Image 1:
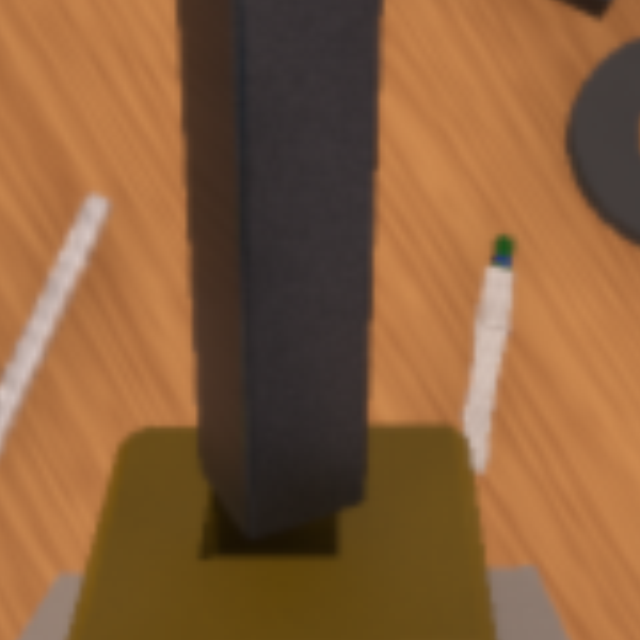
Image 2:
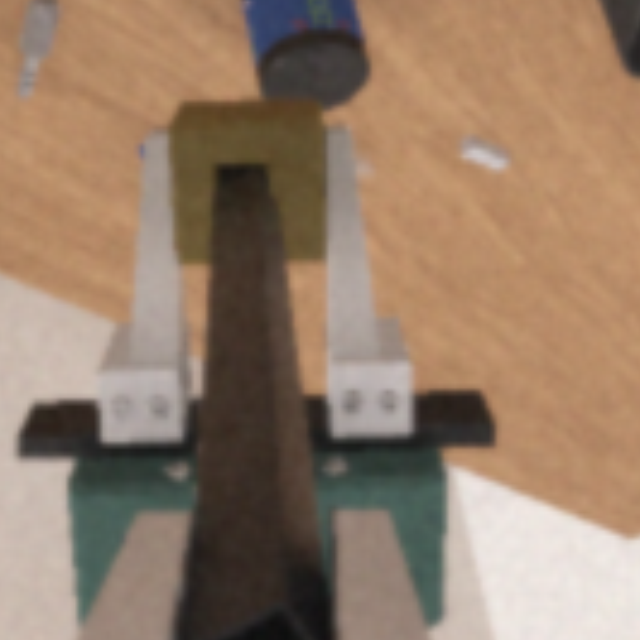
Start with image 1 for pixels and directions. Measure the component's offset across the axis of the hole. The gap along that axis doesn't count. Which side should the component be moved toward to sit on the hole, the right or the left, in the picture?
left

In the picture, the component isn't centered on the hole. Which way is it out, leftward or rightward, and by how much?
Rightward, 0.9 mm

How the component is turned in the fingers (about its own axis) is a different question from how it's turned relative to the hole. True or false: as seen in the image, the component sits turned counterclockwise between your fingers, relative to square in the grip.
True

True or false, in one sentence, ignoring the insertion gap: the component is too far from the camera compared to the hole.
False, it is not too far from the camera.

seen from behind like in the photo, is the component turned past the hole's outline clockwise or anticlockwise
anticlockwise

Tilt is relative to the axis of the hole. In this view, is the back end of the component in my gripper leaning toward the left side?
No
